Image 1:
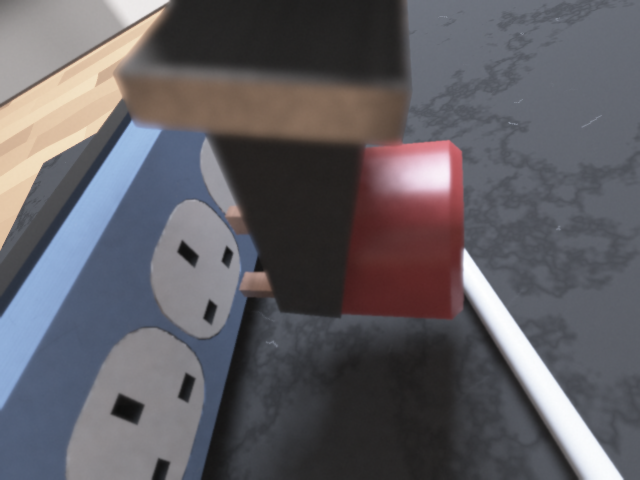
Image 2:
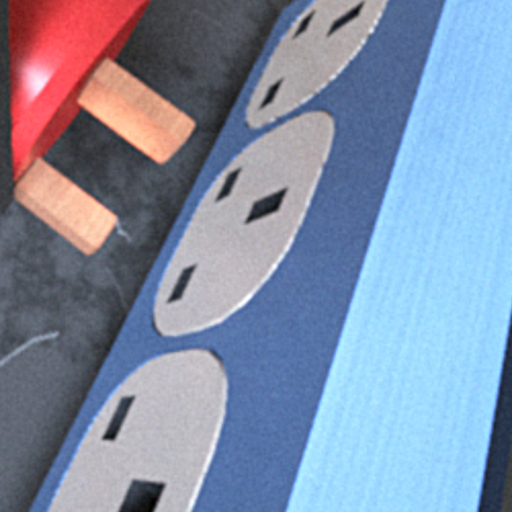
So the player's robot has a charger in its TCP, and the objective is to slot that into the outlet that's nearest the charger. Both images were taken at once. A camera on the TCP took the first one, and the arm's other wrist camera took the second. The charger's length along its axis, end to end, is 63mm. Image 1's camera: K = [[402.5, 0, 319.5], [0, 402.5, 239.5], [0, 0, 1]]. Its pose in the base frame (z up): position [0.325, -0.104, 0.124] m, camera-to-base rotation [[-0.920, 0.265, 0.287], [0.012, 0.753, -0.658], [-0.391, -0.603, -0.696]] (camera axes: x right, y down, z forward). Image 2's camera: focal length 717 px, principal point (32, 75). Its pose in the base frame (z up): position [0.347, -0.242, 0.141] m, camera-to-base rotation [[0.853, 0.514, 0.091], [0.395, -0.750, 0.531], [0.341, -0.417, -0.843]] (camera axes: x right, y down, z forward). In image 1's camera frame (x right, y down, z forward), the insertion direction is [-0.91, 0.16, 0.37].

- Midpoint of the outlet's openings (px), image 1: (202, 267)
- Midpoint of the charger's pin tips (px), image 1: (242, 236)
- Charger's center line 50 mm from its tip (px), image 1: (409, 234)
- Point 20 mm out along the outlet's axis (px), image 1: (255, 258)
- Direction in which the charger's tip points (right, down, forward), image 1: [-0.95, 0.01, 0.32]
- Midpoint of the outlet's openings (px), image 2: (237, 218)
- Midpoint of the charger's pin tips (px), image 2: (160, 165)
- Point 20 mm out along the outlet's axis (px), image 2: (141, 144)
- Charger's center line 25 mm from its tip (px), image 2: (32, 69)
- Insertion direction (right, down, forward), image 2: [0.79, 0.61, 0.02]
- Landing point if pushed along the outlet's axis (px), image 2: (248, 232)
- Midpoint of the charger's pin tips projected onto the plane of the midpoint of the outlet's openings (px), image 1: (196, 245)

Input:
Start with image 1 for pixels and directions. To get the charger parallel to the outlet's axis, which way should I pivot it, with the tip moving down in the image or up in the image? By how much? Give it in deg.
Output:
Down, 9 degrees

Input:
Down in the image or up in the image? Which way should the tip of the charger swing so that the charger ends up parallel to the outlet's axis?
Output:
Down

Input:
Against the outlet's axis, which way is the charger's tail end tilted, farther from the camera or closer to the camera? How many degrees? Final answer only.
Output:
Farther, 3 degrees

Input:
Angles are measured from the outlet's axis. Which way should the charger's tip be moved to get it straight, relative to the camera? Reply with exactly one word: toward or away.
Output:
away

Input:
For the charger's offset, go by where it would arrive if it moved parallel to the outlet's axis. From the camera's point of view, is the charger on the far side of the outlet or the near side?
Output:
The near side

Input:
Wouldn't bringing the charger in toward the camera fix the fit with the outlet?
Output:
No
